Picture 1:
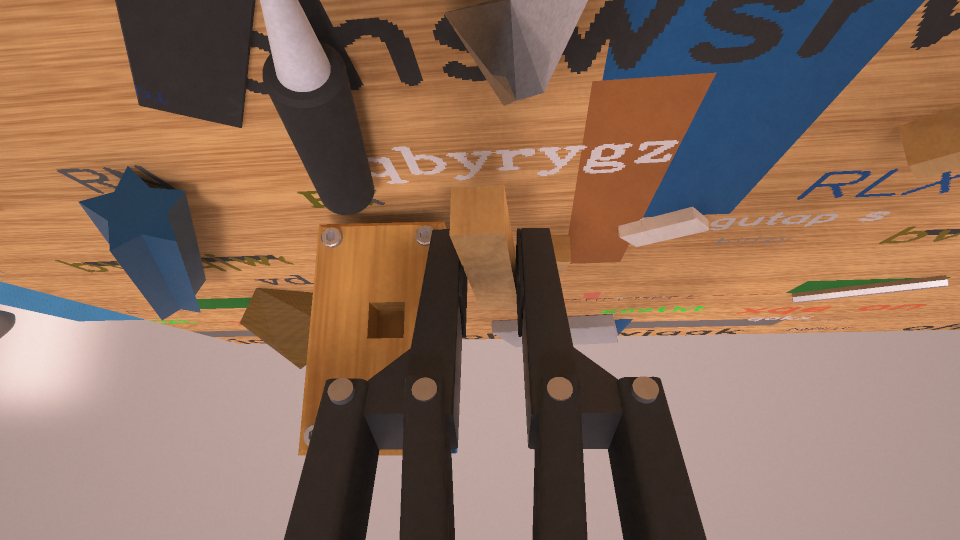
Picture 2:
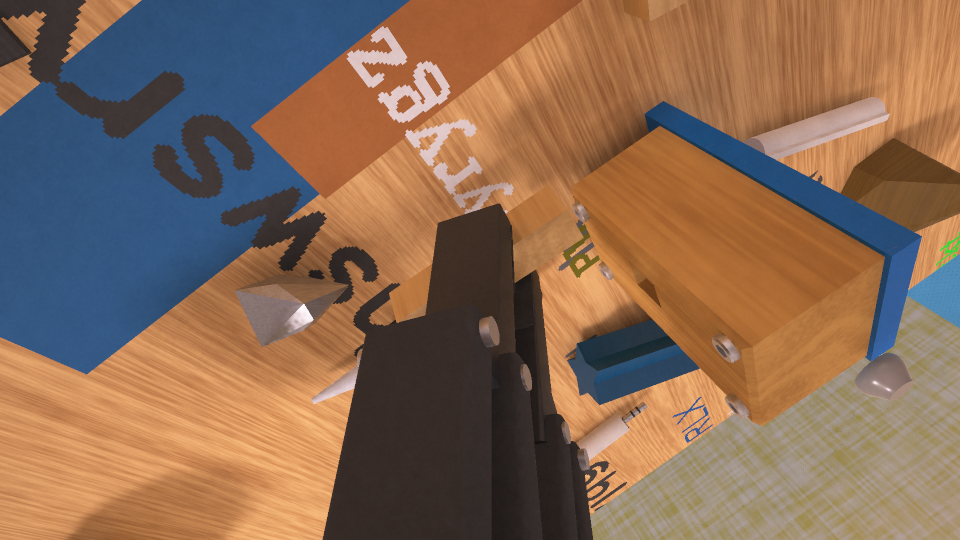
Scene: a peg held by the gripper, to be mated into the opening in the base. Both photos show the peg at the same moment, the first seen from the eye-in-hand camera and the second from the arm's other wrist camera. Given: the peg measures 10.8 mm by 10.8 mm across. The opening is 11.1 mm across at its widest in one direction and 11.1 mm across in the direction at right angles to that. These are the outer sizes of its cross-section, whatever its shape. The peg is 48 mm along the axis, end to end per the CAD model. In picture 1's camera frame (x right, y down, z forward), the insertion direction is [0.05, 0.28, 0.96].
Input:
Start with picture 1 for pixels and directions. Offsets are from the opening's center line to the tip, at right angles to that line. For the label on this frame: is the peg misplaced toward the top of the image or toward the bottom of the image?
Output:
Top

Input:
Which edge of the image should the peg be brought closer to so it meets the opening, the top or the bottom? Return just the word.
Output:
bottom

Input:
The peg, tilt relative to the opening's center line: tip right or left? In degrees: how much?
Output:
4° right

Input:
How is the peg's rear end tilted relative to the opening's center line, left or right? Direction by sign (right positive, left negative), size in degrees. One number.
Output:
-4

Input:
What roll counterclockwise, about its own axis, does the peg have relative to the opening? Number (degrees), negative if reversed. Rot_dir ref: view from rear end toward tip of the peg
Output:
0

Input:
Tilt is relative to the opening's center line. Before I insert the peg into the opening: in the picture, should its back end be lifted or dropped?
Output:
Dropped

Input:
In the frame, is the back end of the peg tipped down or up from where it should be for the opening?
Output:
up
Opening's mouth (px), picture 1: (386, 320)
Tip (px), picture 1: (499, 291)
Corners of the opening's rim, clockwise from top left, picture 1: (369, 302), (404, 301), (403, 337), (367, 338)
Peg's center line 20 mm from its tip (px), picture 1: (492, 264)
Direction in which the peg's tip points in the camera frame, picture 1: [0.13, 0.38, 0.92]
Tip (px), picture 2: (566, 211)
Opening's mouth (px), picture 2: (645, 284)
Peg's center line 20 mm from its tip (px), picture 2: (497, 257)
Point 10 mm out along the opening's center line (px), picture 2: (615, 305)
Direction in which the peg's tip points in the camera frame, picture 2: [0.82, -0.55, -0.14]
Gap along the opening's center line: 10.1 mm
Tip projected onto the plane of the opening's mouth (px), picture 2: (600, 187)
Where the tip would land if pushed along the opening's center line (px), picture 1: (500, 299)
